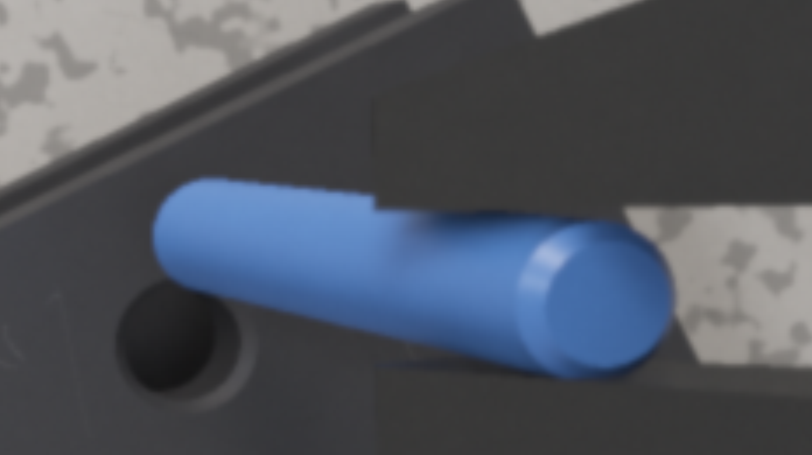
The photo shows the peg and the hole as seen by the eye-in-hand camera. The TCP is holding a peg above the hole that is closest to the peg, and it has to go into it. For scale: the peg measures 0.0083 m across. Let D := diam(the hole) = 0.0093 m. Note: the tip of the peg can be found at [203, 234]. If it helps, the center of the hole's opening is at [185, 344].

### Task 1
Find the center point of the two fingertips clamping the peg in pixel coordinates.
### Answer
[420, 285]
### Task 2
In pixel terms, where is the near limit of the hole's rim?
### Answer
[128, 332]
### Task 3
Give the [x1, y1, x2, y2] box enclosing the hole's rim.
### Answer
[127, 287, 245, 402]
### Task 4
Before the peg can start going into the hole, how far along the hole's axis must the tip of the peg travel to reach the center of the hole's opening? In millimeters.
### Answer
10 mm
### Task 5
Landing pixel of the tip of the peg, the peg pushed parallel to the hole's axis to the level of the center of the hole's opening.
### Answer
[163, 229]
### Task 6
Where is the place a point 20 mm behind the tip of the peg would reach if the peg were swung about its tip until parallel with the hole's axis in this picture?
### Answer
[304, 246]
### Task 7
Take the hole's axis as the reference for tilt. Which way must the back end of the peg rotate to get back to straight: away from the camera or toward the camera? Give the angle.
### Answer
Toward the camera, 5°
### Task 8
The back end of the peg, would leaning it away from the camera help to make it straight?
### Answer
No
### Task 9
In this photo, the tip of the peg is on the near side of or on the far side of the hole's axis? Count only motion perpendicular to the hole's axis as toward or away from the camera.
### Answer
near side
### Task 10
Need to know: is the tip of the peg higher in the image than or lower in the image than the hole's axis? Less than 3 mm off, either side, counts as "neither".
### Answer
higher
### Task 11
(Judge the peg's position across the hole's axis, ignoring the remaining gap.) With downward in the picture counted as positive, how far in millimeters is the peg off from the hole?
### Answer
-9 mm
